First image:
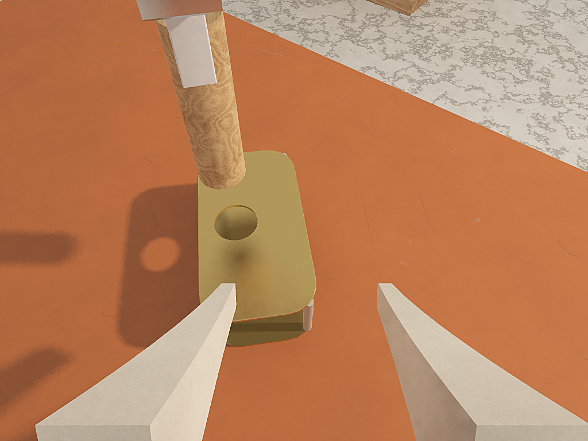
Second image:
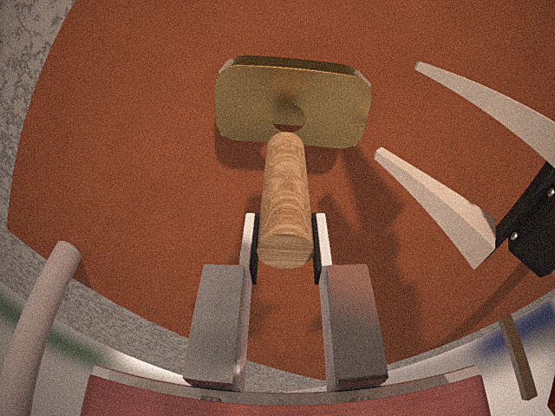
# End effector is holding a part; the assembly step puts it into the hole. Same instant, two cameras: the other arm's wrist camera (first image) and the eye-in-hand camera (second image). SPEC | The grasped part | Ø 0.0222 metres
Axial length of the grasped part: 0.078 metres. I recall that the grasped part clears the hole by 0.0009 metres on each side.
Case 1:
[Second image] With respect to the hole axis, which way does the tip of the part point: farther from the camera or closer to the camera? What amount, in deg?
0 deg
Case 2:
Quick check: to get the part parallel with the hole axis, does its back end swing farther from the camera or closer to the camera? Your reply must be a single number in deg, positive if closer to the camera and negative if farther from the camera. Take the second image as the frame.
0
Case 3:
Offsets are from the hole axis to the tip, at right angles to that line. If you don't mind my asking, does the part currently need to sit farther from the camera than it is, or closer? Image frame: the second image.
closer
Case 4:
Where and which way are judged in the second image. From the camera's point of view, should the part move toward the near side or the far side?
Toward the near side.
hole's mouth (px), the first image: (235, 222)
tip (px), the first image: (222, 171)
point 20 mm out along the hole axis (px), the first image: (231, 199)
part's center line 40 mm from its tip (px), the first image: (208, 104)
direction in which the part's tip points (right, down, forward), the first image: [-0.01, 0.58, 0.81]
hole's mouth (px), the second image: (288, 119)
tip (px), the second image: (285, 148)
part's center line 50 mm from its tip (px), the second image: (285, 204)
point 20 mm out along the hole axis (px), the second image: (289, 131)
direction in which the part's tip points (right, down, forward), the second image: [0.00, -0.67, 0.74]
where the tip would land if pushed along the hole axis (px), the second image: (285, 121)
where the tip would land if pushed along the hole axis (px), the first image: (232, 219)
